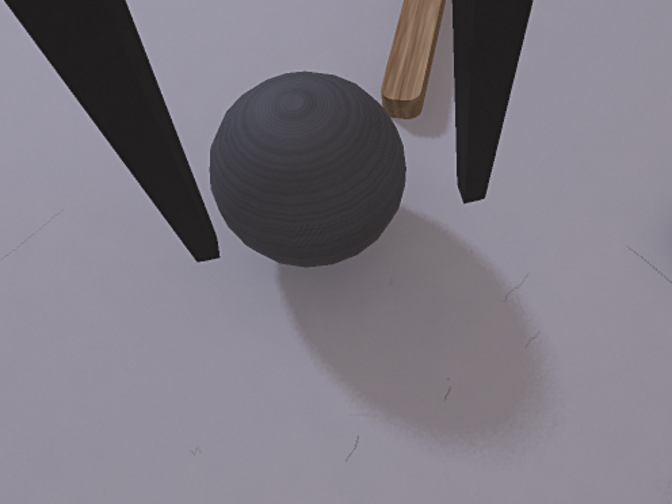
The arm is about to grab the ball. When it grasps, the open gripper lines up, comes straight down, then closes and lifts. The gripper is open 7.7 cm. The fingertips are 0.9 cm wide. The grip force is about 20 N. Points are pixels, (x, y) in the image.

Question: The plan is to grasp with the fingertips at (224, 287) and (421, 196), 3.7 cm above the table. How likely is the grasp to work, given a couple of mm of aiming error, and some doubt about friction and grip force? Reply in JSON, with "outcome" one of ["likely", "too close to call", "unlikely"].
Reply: {"outcome": "unlikely"}
